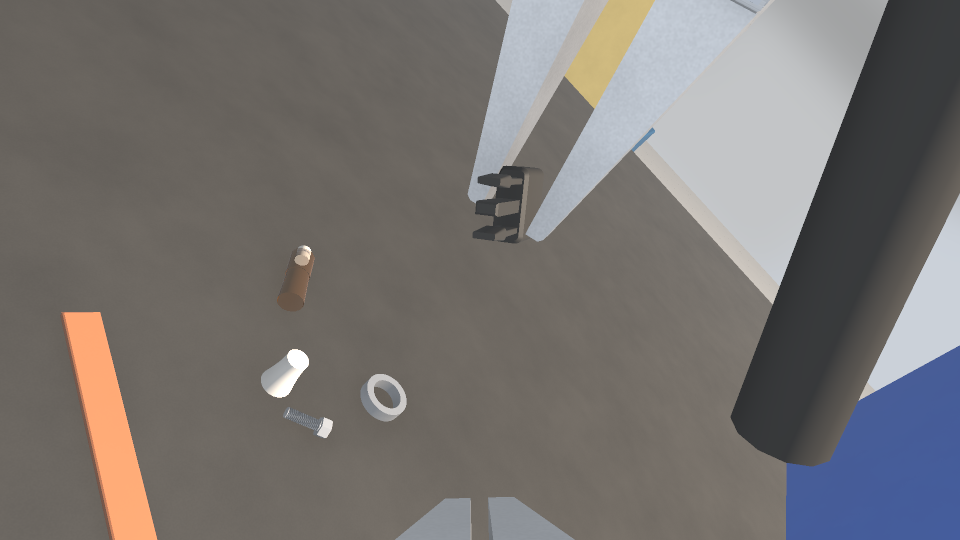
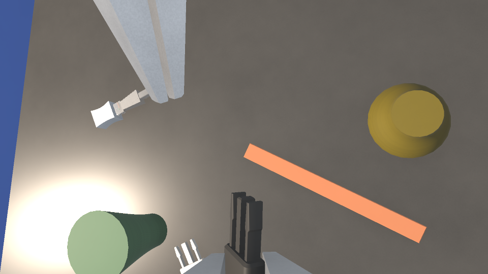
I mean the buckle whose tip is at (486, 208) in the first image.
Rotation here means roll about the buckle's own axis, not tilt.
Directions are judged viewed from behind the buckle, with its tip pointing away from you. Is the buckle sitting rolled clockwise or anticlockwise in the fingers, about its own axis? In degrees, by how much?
25° clockwise
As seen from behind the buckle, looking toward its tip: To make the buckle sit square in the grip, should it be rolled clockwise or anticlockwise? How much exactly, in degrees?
25° anticlockwise
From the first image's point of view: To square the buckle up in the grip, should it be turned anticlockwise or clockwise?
clockwise
